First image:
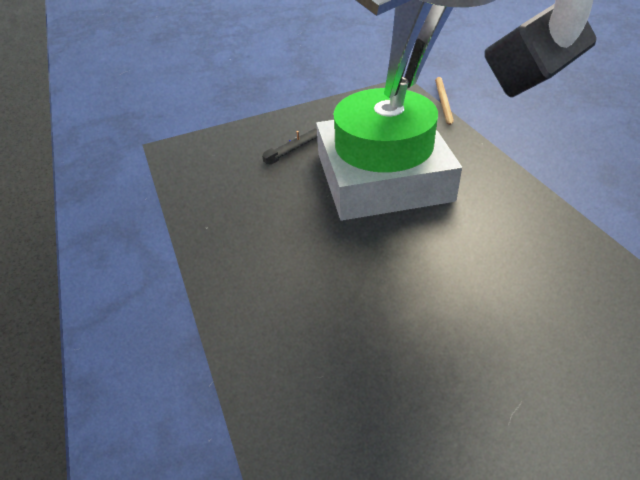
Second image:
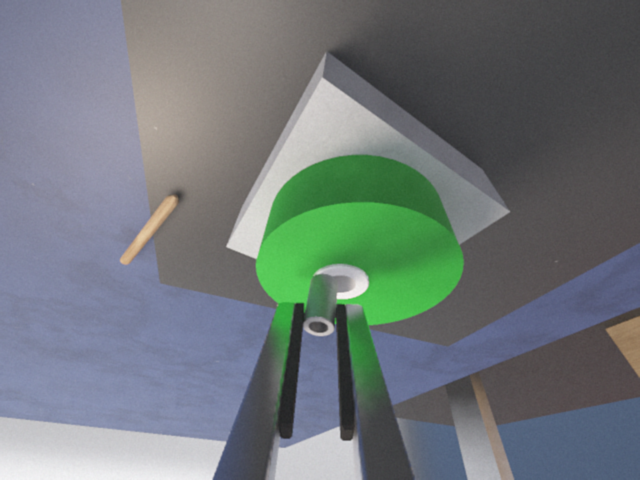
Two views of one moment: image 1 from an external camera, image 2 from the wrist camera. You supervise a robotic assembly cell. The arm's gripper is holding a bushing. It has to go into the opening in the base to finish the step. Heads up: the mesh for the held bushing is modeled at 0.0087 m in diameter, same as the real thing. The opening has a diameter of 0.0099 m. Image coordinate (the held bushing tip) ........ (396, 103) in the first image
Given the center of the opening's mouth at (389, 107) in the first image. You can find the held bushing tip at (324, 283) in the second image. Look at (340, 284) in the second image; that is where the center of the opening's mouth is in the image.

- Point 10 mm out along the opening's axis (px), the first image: (389, 92)
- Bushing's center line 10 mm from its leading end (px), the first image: (399, 89)
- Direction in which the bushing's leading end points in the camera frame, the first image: [-0.07, 0.68, 0.73]
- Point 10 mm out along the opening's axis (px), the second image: (340, 313)
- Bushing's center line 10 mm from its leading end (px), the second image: (320, 310)
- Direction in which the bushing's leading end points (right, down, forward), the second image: [0.11, -0.62, 0.78]
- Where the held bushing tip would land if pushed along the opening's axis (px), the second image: (324, 281)
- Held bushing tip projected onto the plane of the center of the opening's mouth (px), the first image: (396, 104)
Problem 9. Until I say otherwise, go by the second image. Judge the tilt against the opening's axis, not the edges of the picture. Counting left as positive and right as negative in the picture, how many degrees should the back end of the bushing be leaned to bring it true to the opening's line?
-3°
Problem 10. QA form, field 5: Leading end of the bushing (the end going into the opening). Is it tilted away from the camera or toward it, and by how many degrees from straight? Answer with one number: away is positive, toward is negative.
8°
